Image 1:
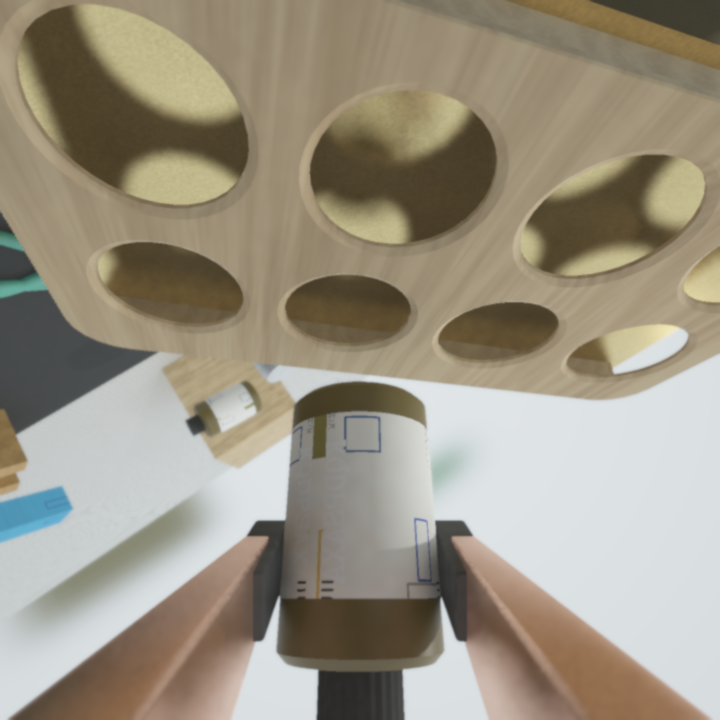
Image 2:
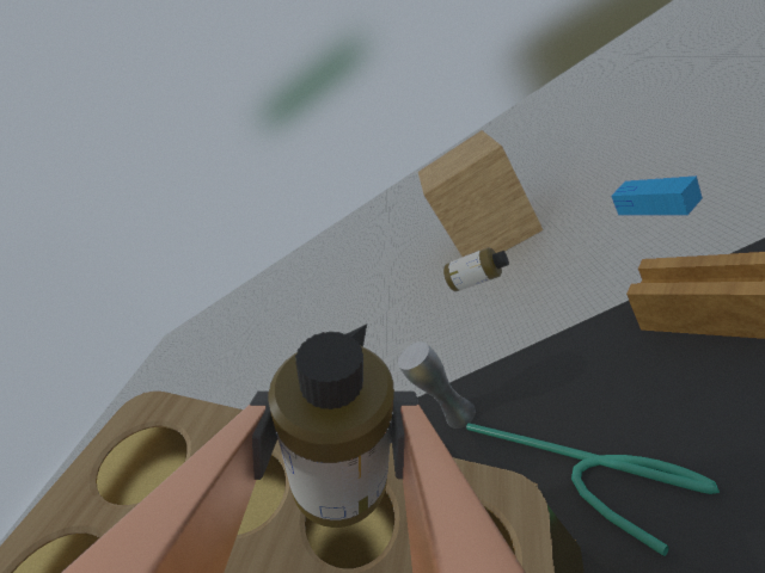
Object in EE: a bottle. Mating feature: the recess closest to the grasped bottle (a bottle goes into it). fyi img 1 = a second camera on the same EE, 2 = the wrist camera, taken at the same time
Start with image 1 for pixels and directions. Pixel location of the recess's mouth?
(348, 318)
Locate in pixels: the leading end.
(359, 406)
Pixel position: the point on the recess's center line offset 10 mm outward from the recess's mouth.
(347, 346)
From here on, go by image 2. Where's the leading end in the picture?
(339, 478)
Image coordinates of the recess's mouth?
(350, 515)
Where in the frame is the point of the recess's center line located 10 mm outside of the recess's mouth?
(349, 505)
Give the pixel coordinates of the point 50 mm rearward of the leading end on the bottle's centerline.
(333, 401)
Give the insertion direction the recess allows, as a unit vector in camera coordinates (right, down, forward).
[-0.03, 0.77, 0.64]
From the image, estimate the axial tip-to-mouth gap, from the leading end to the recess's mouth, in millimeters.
28 mm
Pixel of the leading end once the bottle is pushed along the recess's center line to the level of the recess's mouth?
(342, 508)
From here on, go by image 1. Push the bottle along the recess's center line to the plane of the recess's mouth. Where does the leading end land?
(359, 323)
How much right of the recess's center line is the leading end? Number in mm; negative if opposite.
+4
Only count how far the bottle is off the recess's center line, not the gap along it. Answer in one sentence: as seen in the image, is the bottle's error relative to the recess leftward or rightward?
Its error is rightward.
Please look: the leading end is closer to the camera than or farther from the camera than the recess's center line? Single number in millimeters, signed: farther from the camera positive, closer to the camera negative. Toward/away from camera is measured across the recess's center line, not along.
+3
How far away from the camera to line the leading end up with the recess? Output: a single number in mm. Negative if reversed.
-3
